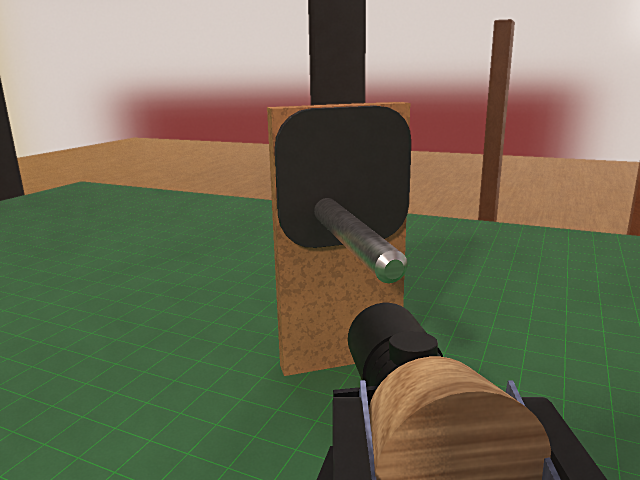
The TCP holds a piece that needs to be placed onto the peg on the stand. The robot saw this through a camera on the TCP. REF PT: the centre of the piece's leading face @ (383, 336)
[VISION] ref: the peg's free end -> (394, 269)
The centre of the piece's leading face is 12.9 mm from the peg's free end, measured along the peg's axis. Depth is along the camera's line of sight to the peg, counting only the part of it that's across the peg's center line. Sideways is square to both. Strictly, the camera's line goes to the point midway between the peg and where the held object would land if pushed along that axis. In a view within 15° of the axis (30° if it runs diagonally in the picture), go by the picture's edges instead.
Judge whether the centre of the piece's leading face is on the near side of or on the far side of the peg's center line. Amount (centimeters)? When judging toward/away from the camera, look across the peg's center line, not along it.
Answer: 0.16 cm to the far side
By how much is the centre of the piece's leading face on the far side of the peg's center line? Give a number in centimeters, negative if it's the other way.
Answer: 0.16
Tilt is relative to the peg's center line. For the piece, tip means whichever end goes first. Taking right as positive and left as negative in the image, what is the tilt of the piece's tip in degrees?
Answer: 3°
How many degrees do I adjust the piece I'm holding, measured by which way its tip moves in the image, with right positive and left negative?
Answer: -3°
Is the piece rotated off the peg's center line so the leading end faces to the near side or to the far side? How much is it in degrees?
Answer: 10° to the far side
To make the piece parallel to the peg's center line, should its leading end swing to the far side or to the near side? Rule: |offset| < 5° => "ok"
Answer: near side
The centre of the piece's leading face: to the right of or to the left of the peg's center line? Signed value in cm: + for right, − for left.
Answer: -1.16
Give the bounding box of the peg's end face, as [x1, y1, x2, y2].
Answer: [384, 259, 403, 279]
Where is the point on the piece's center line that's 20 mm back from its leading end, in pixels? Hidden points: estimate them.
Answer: (411, 385)
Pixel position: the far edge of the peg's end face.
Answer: (400, 276)
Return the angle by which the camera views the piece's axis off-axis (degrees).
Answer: 27
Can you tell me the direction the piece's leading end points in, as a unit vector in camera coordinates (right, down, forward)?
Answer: [-0.12, -0.23, 0.97]
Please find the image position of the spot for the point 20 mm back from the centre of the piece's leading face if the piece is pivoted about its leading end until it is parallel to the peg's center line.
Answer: (428, 392)
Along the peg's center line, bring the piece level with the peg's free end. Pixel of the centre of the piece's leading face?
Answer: (361, 309)
